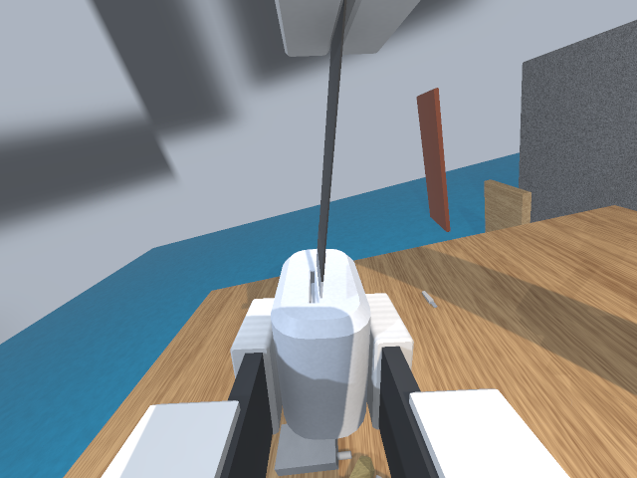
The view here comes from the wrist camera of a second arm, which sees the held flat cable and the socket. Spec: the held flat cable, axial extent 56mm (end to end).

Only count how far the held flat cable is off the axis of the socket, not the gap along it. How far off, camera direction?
3.4 mm too close to the camera.

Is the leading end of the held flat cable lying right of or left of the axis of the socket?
Right

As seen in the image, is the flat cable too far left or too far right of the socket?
Too far right

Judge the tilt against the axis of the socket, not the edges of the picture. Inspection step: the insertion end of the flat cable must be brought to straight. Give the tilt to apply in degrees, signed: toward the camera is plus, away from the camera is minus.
5°

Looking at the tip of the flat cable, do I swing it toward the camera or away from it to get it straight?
Toward

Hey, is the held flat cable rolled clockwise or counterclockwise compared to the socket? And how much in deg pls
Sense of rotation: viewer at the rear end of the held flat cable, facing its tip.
Counterclockwise, 2 degrees

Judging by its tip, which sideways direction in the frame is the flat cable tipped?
Left
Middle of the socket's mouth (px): (312, 284)
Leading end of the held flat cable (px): (318, 277)
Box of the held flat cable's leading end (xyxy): [316, 261, 322, 297]
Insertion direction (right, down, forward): [0.04, 0.93, 0.36]
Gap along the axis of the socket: 3.7 mm
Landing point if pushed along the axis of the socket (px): (319, 292)
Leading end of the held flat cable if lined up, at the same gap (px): (311, 270)
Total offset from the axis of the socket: 3.8 mm
